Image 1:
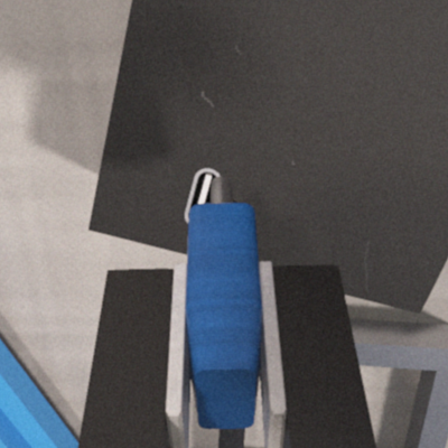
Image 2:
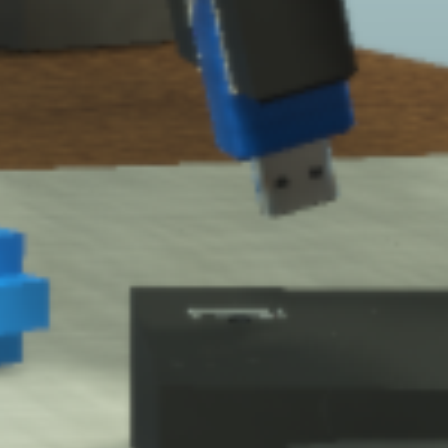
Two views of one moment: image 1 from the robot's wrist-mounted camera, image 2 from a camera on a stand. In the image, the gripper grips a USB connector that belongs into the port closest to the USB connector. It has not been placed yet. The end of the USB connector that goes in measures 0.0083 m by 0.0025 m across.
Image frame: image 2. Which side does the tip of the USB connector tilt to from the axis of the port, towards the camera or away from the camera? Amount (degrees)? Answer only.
away, 9 degrees
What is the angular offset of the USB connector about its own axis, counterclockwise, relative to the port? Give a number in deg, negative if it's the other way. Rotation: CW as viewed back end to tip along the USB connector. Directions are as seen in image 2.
15
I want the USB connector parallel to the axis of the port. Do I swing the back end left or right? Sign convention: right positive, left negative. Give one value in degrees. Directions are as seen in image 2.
12
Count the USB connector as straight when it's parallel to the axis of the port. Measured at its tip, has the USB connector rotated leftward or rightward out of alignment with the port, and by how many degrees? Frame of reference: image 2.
Rightward, 12°
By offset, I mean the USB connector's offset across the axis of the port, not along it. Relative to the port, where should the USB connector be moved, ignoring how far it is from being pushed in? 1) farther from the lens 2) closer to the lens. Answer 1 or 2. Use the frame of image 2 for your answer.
1
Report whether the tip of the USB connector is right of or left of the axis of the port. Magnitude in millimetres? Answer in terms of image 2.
right, 6.3 mm
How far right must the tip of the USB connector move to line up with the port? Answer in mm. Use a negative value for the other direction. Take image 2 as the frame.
-6.3
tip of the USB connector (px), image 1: [221, 201]
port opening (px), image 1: [202, 198]
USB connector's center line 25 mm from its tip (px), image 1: [225, 388]
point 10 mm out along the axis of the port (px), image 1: [195, 235]
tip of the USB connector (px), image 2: [300, 206]
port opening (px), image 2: [236, 313]
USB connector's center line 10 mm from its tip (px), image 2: [281, 110]
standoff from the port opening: 11.0 mm
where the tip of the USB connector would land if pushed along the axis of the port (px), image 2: [299, 317]
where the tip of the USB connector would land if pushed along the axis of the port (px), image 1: [226, 163]
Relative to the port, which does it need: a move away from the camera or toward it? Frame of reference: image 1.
away
